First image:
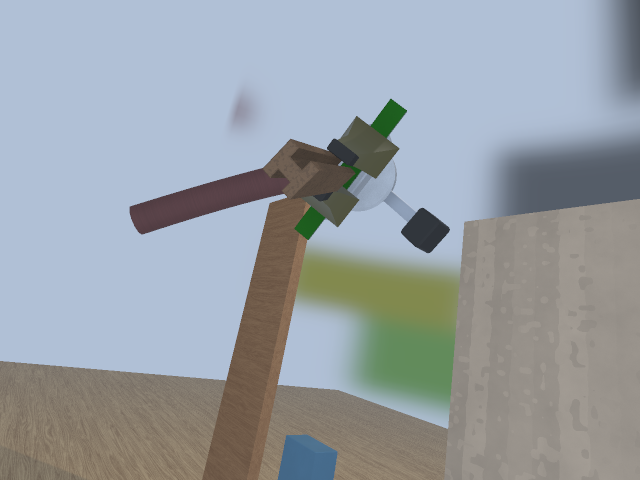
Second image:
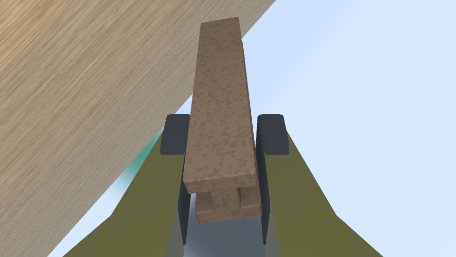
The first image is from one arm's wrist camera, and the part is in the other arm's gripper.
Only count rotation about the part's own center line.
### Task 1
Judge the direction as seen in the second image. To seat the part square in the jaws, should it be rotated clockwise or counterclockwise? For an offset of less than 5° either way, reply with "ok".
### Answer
clockwise
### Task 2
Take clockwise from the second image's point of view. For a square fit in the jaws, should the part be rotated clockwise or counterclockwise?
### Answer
clockwise
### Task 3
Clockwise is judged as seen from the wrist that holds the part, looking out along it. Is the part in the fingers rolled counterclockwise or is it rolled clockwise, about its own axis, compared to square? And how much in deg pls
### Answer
counterclockwise, 10°
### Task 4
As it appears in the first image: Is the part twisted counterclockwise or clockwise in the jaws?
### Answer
clockwise
